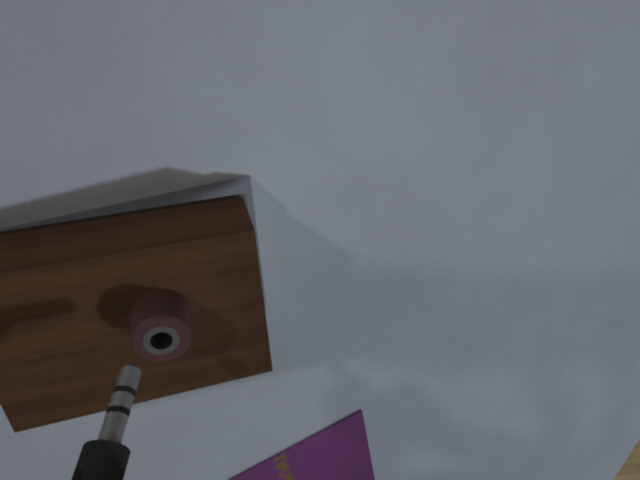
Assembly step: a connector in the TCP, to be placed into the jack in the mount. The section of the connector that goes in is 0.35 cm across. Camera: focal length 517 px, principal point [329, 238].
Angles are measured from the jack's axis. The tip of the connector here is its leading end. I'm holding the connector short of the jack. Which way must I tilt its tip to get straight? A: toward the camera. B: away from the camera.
B
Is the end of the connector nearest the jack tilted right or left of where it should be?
right
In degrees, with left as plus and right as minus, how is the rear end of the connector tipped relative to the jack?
+13°
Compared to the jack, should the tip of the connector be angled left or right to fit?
Left.
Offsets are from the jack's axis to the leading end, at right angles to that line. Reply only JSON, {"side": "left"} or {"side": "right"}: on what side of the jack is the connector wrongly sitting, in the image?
{"side": "left"}
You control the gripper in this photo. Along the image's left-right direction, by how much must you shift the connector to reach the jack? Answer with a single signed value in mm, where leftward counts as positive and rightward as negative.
-4.9 mm
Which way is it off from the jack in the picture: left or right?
Left
